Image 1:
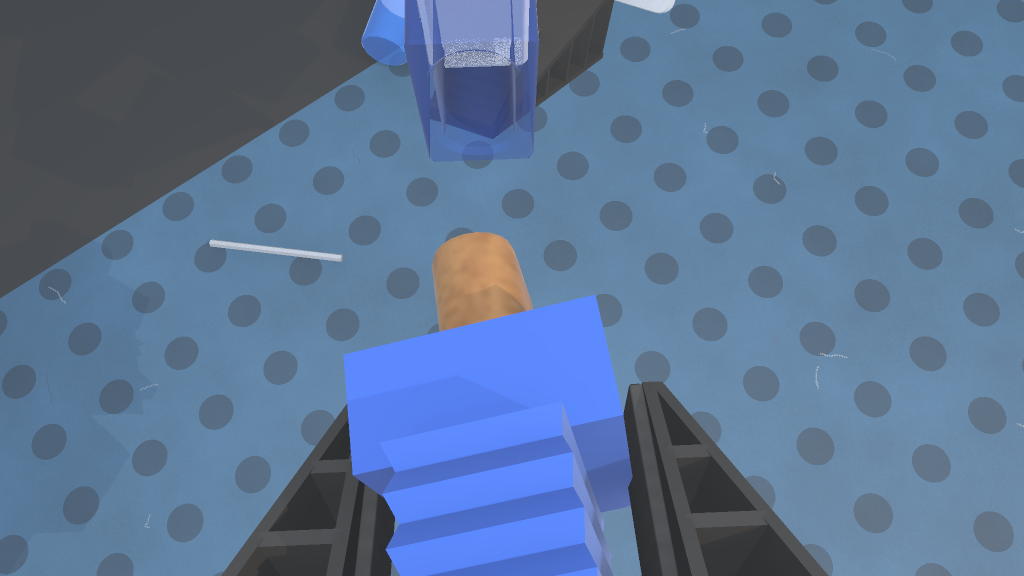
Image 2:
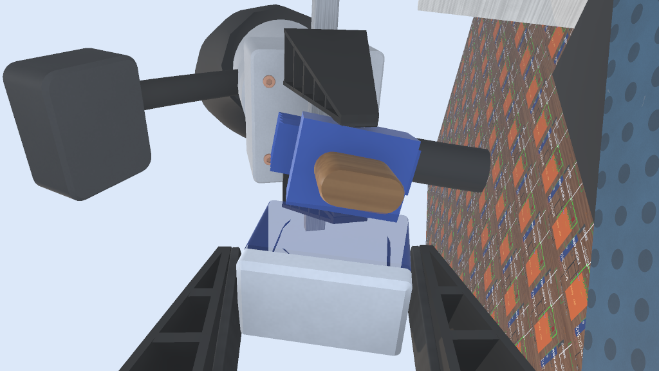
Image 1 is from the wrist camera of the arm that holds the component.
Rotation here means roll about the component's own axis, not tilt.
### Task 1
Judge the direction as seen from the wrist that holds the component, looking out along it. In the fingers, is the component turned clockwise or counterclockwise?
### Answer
counterclockwise

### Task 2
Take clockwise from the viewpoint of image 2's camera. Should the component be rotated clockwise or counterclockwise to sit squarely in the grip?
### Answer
counterclockwise

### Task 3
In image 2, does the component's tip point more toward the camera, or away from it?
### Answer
toward

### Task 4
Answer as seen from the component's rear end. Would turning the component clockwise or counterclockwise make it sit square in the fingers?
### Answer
clockwise
